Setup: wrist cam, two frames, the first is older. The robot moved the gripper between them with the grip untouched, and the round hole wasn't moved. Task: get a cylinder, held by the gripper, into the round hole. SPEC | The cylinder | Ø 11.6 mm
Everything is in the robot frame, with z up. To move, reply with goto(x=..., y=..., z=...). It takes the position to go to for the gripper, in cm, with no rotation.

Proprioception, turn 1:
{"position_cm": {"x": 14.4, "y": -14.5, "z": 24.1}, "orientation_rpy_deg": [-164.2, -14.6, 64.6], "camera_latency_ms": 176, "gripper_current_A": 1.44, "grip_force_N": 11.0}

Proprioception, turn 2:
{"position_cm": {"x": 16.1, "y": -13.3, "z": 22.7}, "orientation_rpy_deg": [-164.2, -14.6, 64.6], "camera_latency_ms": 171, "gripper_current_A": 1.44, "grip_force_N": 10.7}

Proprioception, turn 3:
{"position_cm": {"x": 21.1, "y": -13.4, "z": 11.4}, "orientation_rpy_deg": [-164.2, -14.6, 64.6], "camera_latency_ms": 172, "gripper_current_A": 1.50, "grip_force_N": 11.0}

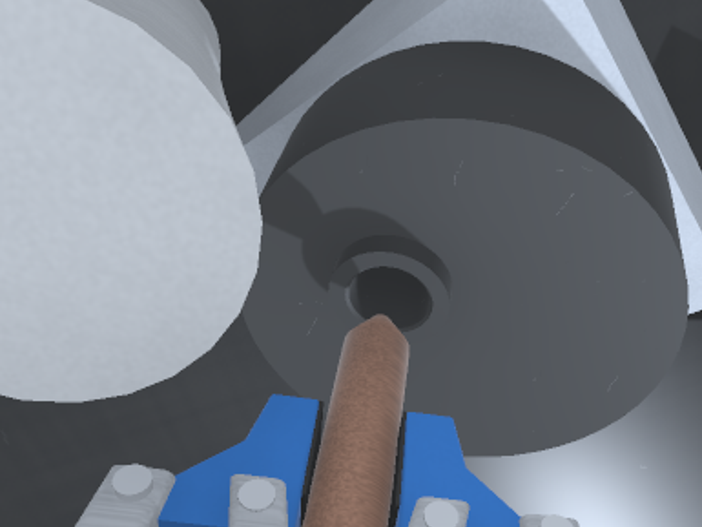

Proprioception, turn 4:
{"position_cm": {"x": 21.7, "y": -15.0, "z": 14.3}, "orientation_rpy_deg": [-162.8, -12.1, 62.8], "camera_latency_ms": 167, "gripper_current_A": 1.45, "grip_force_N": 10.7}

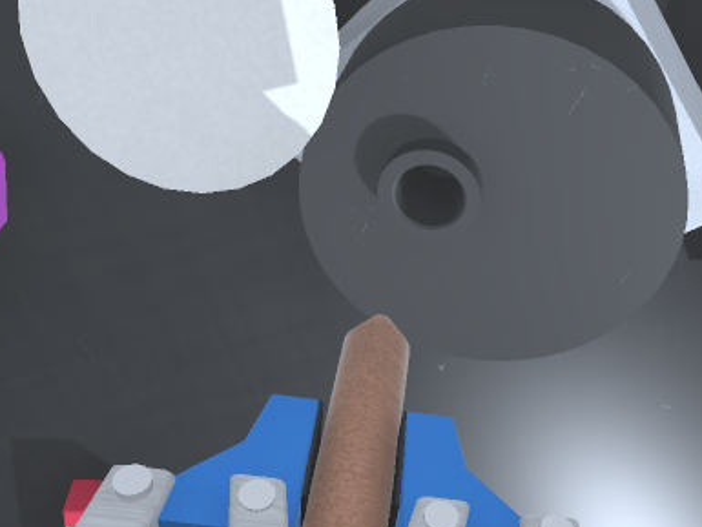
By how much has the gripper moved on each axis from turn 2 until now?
{"x": 5.6, "y": -1.7, "z": -8.4}
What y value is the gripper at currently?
-15.0
